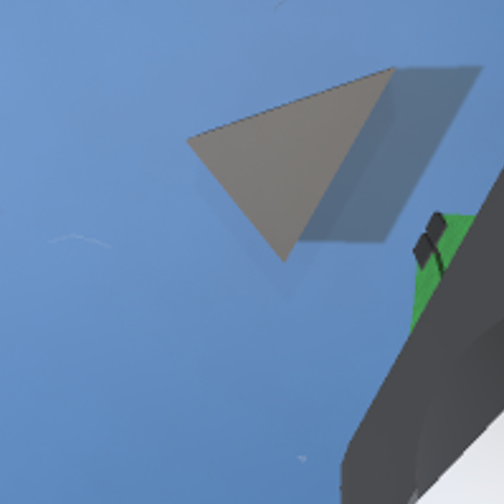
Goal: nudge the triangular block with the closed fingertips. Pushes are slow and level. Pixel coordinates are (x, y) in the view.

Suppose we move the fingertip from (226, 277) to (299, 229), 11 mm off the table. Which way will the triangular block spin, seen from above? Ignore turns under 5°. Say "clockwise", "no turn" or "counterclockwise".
counterclockwise
